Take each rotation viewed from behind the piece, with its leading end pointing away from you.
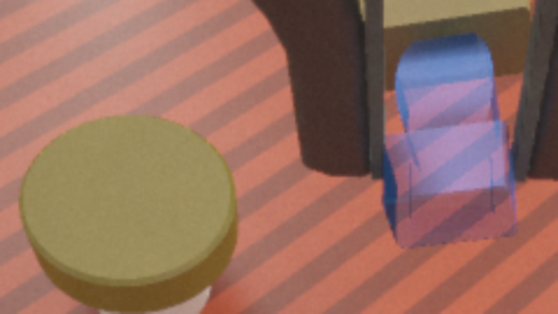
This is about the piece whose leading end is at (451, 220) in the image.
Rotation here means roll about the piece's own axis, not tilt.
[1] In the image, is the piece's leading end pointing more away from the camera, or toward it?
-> toward

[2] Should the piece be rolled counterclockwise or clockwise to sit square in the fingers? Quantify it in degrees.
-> counterclockwise, 12 degrees
